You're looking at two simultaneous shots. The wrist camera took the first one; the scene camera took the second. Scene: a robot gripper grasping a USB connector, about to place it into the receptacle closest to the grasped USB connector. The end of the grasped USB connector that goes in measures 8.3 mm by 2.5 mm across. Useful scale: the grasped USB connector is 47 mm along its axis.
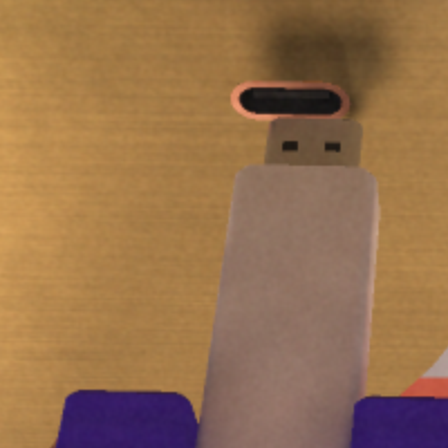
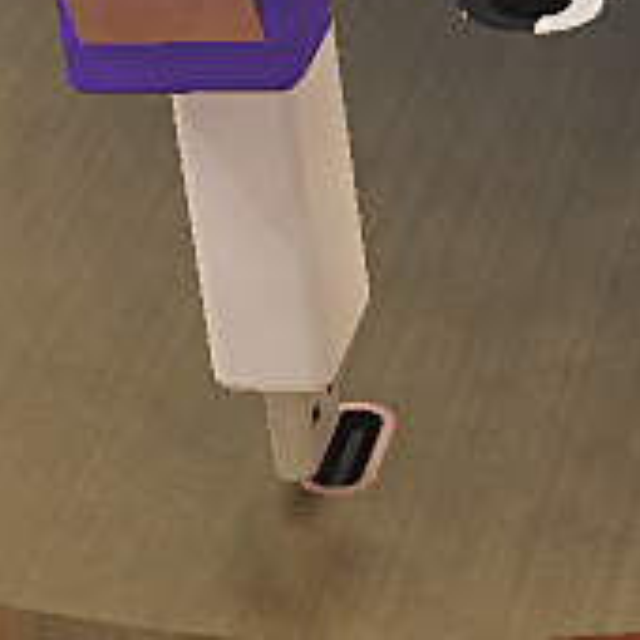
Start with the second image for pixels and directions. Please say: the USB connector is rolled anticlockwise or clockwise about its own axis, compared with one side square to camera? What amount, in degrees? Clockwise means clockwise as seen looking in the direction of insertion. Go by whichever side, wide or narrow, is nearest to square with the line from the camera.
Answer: Clockwise, 17°
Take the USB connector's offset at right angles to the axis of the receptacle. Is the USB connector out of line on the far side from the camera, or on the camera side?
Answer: On the camera side, 1.7 mm.
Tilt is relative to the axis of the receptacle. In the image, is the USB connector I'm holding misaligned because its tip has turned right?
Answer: Yes
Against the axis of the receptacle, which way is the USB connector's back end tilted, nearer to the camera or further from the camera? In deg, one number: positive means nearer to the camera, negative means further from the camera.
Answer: -1
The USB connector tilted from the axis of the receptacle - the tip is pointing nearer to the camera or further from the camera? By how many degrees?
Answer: Nearer, 1°
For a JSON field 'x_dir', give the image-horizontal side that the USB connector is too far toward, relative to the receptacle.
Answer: left
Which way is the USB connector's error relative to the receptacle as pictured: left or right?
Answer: Left
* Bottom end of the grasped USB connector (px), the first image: (316, 125)
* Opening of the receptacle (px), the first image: (290, 101)
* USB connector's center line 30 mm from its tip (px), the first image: (282, 429)
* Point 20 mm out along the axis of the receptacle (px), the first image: (264, 278)
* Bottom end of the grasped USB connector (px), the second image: (309, 447)
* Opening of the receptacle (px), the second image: (346, 448)
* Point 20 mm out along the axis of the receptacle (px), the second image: (337, 149)
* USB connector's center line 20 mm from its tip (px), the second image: (265, 143)
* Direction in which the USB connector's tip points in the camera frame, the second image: [0.14, 0.93, 0.33]
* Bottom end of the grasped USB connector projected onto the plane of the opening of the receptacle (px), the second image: (309, 465)
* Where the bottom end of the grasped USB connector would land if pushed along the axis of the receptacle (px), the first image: (317, 115)
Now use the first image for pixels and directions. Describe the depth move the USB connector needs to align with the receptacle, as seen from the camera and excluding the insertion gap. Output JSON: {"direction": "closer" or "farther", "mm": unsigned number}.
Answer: {"direction": "closer", "mm": 1.3}
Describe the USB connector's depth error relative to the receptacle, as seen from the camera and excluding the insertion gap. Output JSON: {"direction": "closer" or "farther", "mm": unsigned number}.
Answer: {"direction": "farther", "mm": 1.3}
